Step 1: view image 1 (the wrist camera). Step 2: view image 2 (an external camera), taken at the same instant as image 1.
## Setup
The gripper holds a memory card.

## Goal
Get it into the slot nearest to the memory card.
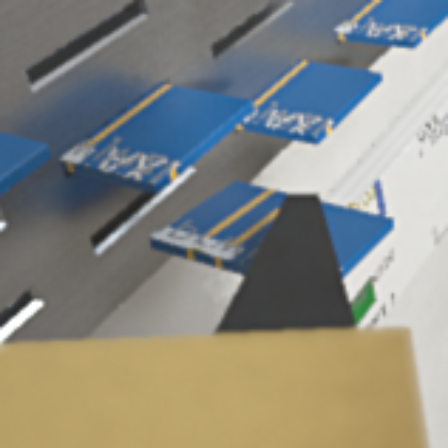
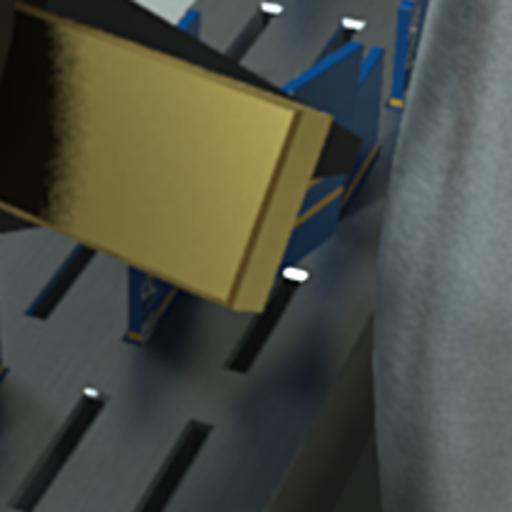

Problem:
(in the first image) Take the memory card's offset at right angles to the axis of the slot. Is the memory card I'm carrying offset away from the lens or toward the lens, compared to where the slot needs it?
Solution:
It's offset away from the lens.

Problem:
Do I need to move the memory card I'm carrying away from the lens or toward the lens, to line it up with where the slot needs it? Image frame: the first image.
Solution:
I need to move it toward the lens.

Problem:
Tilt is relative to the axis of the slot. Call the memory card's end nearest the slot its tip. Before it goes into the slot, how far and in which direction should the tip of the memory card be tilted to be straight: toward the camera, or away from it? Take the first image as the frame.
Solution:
5° away from the camera

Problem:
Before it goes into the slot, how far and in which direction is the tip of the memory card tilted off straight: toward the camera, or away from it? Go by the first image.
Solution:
5° toward the camera

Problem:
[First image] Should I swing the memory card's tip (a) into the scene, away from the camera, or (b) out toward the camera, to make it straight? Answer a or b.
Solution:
a

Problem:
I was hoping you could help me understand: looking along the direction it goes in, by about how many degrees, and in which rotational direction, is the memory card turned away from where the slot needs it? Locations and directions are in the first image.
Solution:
13° clockwise
